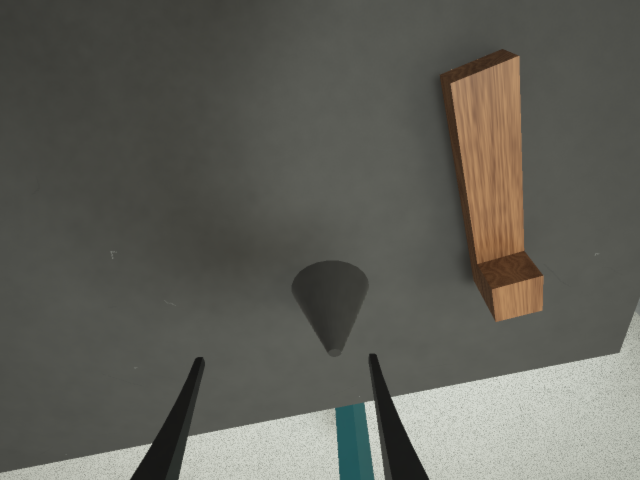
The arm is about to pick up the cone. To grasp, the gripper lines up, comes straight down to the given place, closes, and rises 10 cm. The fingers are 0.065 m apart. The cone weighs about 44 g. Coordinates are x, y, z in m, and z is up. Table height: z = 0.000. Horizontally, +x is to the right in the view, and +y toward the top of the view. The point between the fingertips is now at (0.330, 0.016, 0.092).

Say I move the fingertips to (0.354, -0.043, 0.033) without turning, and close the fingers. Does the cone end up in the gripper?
Yes.

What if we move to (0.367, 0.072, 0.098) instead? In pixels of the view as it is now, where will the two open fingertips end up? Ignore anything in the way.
(291, 266) and (520, 262)

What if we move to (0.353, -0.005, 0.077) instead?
(271, 355) and (408, 352)
